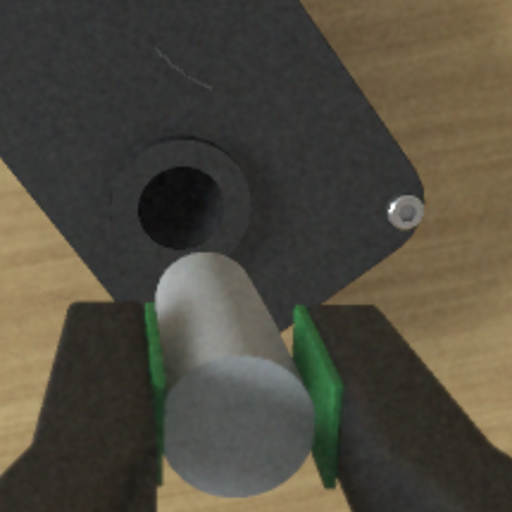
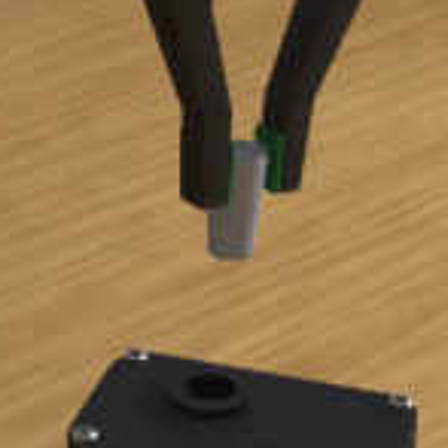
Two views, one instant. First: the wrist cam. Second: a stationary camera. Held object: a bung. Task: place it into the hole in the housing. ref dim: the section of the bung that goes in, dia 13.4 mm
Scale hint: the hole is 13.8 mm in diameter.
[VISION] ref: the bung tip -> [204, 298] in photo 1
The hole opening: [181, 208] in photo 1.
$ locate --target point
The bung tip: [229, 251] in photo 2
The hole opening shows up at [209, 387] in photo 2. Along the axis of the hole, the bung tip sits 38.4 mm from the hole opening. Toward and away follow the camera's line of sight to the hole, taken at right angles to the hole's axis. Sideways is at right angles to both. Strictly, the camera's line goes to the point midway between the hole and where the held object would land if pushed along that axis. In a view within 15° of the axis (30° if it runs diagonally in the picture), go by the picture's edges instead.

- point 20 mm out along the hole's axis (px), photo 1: [203, 253]
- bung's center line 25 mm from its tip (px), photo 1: [233, 413]
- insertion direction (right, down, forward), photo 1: [-0.08, -0.19, 0.98]
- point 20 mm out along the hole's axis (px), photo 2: [213, 317]
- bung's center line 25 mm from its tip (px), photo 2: [238, 158]
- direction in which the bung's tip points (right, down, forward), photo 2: [-0.08, 0.95, 0.29]
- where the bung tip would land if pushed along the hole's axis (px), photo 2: [222, 386]
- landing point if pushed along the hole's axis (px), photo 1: [162, 199]
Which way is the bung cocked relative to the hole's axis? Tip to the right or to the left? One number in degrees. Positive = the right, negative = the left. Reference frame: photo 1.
4
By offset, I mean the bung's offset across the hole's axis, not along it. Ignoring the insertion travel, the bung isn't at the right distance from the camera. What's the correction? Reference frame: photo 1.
Move it farther from the camera.
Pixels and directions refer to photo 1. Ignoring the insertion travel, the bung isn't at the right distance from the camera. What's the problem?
It's too close to the camera.
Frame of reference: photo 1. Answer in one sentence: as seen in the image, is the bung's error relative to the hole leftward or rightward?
Its error is leftward.
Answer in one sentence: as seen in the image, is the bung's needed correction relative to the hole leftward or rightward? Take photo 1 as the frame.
Its needed correction is rightward.
